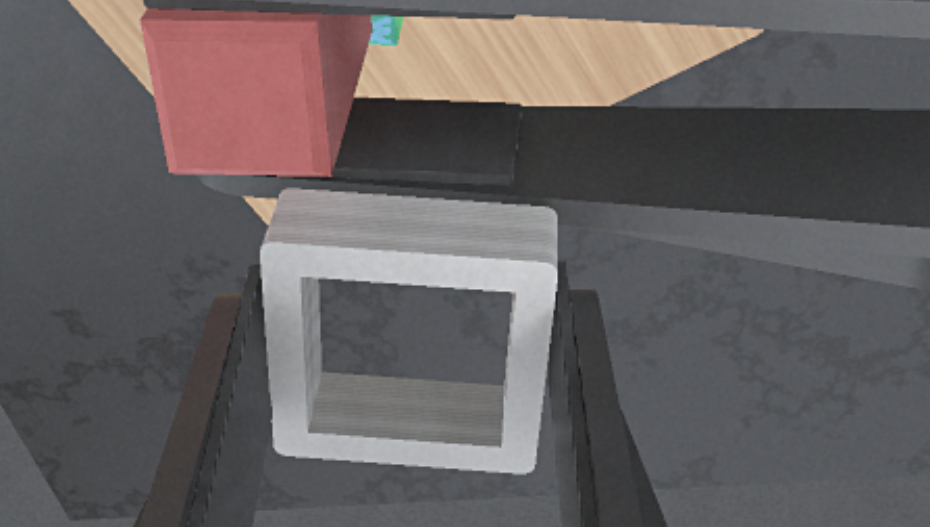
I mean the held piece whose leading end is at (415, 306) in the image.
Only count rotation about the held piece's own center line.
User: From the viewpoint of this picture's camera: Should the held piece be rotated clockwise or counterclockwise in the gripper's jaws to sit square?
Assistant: counterclockwise
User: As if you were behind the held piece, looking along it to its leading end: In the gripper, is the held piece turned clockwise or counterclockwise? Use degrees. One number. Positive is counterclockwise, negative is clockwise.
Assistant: -3.5
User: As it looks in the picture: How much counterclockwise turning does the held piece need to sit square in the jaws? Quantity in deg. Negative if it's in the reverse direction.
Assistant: +3.5
